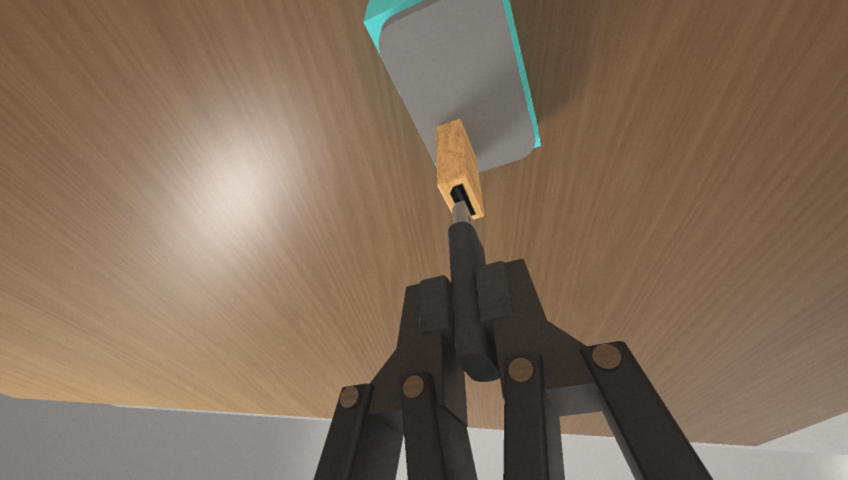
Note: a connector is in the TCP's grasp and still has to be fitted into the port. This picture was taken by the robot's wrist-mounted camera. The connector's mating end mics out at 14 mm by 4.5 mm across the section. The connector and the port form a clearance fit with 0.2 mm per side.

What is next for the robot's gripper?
It's lined up and straight, so guide it straight in.

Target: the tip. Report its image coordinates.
(464, 217)

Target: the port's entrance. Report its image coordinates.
(462, 201)

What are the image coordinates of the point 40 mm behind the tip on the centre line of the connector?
(476, 337)

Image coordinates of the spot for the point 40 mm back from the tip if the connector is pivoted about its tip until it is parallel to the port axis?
(476, 337)

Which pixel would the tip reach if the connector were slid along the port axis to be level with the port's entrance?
(462, 202)
